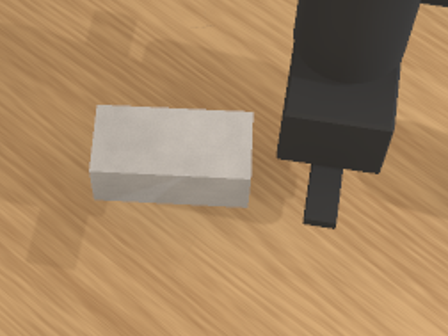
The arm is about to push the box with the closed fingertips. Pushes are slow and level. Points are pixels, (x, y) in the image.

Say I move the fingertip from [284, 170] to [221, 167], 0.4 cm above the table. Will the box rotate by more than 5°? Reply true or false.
false
